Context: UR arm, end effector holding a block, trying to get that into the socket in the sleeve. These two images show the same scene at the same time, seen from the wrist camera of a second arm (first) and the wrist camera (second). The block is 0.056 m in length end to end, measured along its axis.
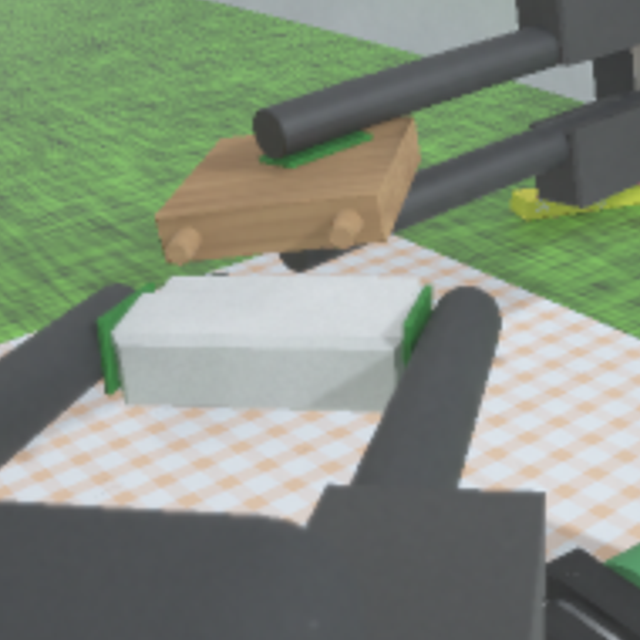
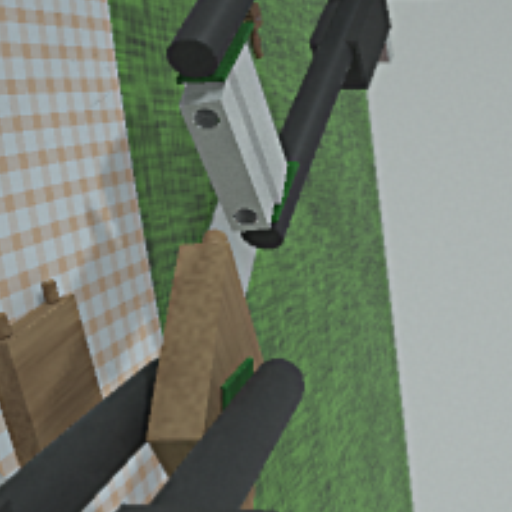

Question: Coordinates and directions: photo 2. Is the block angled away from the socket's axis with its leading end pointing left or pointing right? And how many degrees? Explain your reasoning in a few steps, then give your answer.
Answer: Leading end at (229, 283)
30 mm back along its center line: (216, 389)
If it were straight, that would be at (211, 389)
The difference has a component of 4.5 px right
At about 4.52 px/mm, that's 4.5 / 4.52 = 1.0 mm
Its back end leans asin(1.0 / 30) = 2° that way, so its leading end points left
=> left, 2 degrees
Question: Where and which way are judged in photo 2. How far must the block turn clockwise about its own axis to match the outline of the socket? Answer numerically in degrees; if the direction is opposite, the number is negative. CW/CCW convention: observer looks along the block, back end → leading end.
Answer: -6
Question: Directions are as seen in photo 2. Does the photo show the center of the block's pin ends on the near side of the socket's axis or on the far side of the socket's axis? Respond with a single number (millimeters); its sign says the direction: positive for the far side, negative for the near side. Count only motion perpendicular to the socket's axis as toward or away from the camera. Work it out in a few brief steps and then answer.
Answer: Photo 2: leading end at (229, 283), socket at (226, 170)
Photo 1: leading end at (257, 245), socket at (295, 303)
Let g be the gap along the axis, d the offset away from photo 2's camera, and s the offset to the right in photo 2
s ≈ 6.1 mm
In photo 2 it looks 26.1 mm out along the axis: 0.71 g + 0.71 d - 0.01 s = 26.1
In photo 1 it looks 6.2 mm out along the axis: 0.48 g - 0.72 d + 0.49 s = 6.2
Solving: g = 24.8 mm, d = 12.1 mm
=> 12.1
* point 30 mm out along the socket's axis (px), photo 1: (330, 238)
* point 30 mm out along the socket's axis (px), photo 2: (206, 263)
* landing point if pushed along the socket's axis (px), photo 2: (244, 208)
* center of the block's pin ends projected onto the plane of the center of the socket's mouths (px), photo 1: (220, 299)
